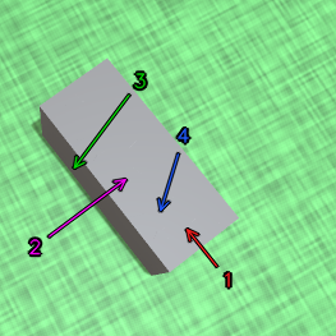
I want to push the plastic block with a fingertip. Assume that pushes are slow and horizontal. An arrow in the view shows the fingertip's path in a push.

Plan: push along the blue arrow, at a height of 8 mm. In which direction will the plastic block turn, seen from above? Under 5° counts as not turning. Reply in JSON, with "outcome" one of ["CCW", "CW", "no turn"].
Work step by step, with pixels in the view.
The push goes from [178, 153] to [160, 210].
In the view, it goes mostly down.
The center of mass is at [130, 172]. Projected to the push's height, it's at [126, 179].
The push's line passes right of the center of mass.
Pushing down, right of the center of mass, turns it clockwise.
Answer: {"outcome": "CW"}
